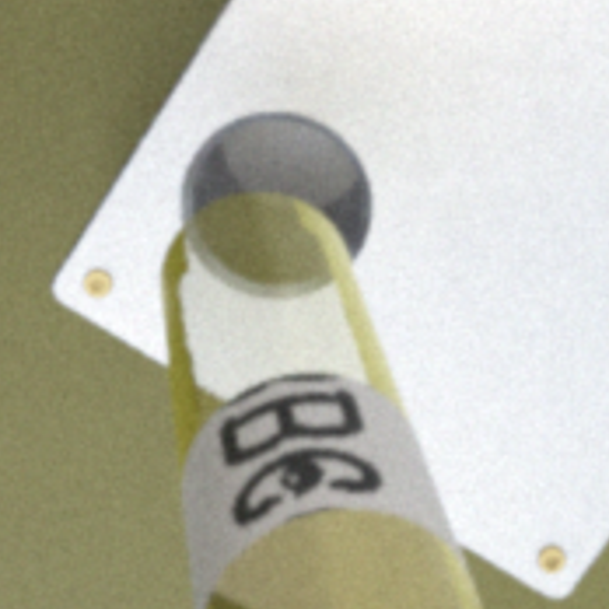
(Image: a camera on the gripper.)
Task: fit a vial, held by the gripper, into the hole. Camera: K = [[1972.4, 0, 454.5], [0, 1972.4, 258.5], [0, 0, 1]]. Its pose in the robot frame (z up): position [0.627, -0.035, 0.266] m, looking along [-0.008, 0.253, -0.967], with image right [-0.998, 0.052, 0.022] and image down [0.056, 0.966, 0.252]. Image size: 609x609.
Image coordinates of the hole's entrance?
x=276, y=206

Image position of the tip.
x=255, y=280

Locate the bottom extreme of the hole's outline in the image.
x=278, y=288

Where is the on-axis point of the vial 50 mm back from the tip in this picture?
x=303, y=479

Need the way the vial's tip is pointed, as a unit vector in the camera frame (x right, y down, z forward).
[-0.18, -0.35, 0.92]

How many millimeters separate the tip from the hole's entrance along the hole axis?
Unclear when looking along the axis: roughly 35 to 62 mm. A side view would settle it.

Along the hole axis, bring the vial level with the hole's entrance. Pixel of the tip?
x=278, y=200

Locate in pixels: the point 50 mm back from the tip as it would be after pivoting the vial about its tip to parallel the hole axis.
x=212, y=428

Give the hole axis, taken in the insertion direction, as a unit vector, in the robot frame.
[0.00, 0.00, -1.00]

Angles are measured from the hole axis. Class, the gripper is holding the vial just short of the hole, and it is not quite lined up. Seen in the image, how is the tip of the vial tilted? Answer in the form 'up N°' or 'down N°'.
up 6°

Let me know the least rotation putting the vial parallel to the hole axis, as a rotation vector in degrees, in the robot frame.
[6, 9, 0]

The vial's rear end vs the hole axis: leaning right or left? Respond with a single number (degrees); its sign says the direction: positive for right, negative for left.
9

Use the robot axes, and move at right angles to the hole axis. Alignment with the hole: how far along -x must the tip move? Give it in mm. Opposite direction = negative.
0
